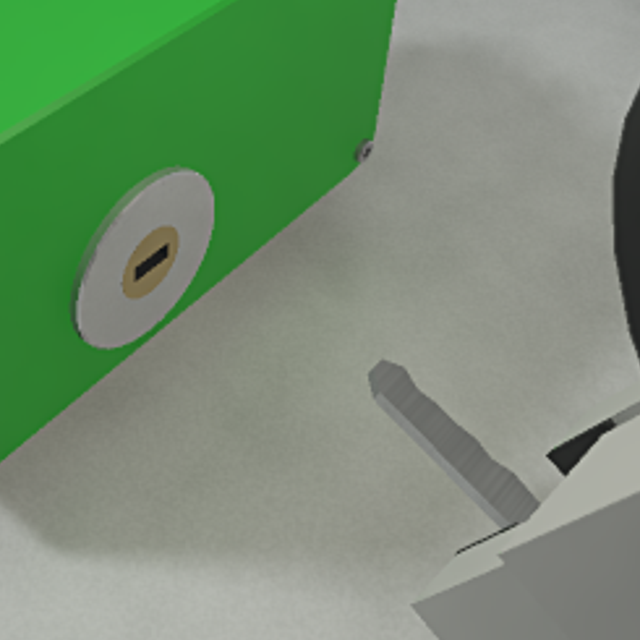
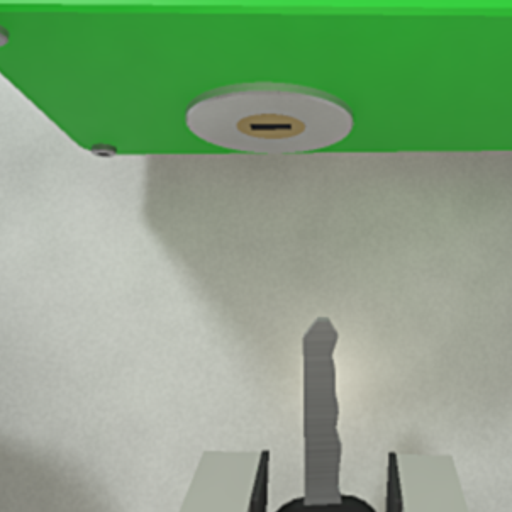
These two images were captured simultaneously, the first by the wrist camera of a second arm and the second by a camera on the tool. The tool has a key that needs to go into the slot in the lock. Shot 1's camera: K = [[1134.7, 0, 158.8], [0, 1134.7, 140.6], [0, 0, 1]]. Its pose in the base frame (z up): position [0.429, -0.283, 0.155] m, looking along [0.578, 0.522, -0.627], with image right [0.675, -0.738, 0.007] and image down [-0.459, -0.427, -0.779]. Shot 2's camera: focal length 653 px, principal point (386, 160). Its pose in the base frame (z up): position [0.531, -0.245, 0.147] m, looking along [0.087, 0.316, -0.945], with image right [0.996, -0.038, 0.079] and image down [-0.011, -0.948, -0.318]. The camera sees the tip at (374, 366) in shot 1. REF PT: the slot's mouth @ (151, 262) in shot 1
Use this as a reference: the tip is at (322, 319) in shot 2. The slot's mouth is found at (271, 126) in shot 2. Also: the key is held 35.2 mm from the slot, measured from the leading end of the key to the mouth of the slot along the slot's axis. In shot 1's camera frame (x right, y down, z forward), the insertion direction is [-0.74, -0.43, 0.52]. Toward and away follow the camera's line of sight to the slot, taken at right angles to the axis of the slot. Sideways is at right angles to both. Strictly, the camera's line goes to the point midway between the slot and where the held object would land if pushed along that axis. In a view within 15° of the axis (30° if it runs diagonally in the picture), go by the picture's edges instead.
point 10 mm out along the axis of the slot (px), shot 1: (200, 295)
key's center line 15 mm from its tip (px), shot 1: (453, 445)
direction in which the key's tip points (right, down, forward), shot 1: [-0.68, -0.68, 0.26]
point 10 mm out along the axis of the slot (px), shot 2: (270, 177)
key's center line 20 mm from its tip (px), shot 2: (323, 429)
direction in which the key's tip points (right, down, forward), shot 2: [0.00, -1.00, -0.05]
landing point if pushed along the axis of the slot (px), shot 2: (321, 133)
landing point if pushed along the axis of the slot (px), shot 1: (190, 249)

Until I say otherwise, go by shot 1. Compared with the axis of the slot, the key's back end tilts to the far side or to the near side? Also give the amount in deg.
17.3° to the far side

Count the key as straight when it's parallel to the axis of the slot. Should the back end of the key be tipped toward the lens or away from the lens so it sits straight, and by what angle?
Toward the lens, 17.3°

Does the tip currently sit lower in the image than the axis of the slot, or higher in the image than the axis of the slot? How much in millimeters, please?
5 mm higher

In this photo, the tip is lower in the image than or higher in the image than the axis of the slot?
higher

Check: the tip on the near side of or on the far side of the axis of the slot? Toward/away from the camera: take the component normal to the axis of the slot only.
far side

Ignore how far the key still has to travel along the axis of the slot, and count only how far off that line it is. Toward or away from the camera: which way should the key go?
Toward the camera

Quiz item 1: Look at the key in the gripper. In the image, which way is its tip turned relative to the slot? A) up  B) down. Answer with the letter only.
A

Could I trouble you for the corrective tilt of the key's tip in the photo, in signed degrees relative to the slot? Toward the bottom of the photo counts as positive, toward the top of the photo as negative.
+13.0°

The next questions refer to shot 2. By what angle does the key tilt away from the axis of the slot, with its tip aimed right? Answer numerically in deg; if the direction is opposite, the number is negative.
-0.9

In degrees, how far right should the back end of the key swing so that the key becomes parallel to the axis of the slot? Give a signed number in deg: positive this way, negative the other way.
-0.9
